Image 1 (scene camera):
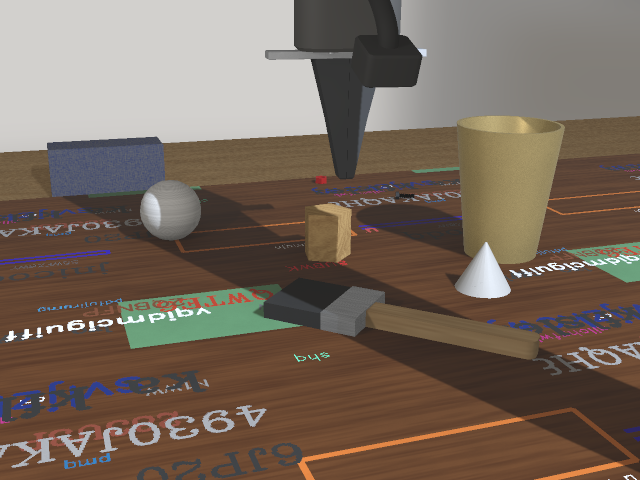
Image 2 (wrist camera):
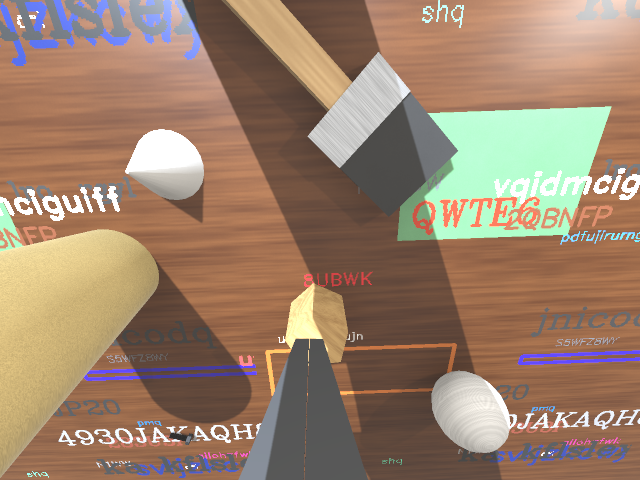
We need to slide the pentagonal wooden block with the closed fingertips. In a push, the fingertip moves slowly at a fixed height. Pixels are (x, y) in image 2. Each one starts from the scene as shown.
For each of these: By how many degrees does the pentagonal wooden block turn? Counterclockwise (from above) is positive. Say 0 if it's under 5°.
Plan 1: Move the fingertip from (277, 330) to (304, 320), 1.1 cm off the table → 0
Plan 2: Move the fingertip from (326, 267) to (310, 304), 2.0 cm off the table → 17
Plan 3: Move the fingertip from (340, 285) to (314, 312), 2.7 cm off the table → 26
